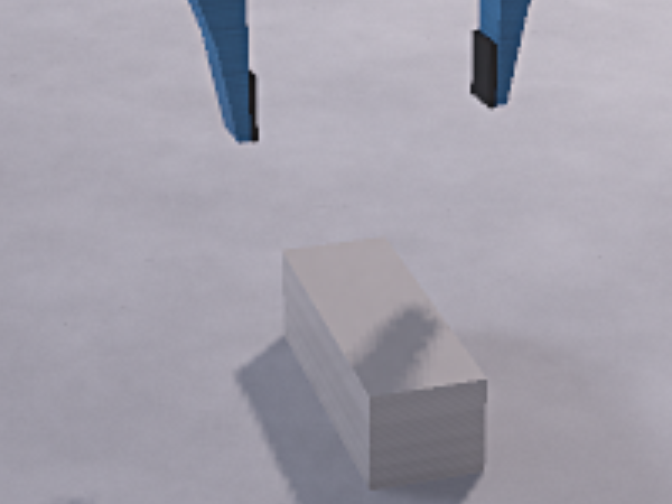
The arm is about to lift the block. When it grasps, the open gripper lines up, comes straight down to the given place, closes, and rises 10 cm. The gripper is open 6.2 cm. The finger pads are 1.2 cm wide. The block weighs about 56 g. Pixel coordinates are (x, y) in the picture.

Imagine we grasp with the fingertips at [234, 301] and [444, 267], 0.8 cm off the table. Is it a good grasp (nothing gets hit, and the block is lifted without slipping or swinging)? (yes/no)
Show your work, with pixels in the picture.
Way in: clear.
Between the pads: nothing. They close 0.4 cm to the side of it.
Answer: no
